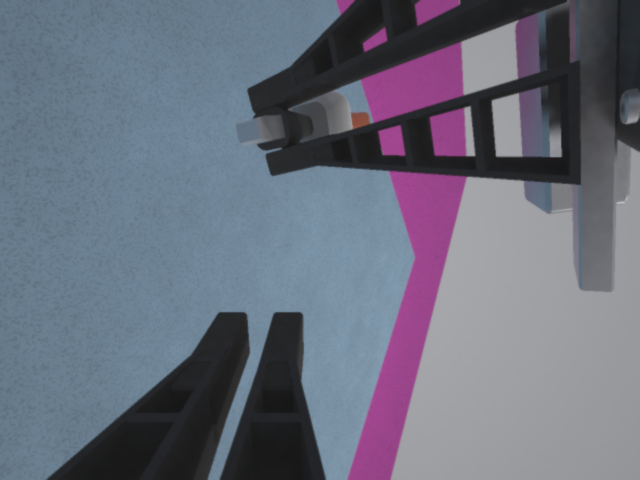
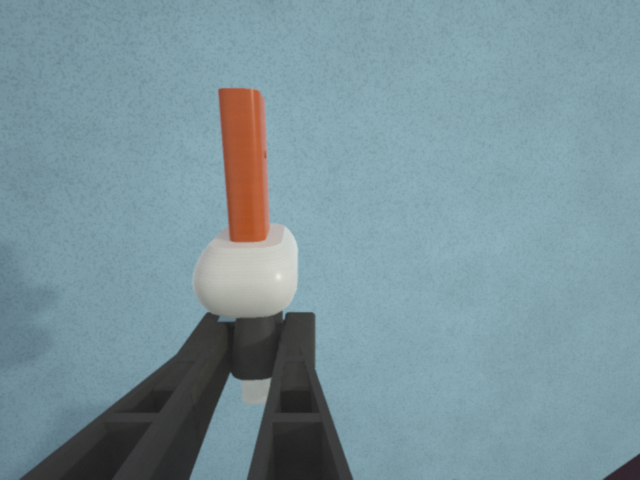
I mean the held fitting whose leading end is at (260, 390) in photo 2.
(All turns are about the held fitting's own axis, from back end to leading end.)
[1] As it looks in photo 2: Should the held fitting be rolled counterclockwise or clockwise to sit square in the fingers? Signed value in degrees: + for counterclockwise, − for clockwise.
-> -4
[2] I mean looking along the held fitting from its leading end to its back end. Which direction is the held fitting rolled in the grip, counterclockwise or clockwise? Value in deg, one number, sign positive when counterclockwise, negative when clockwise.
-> -4
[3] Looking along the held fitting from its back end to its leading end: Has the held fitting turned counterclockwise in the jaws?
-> yes
